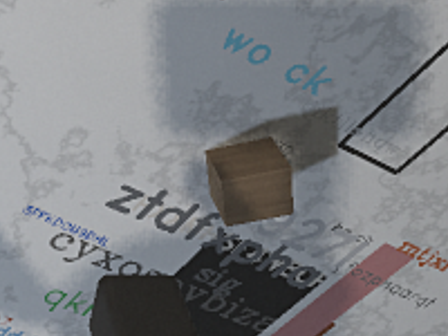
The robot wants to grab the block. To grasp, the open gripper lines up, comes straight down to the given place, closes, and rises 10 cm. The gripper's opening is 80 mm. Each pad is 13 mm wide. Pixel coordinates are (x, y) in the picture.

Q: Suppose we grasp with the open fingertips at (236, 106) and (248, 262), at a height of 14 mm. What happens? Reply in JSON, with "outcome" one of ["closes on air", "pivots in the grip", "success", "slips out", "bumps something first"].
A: {"outcome": "success"}
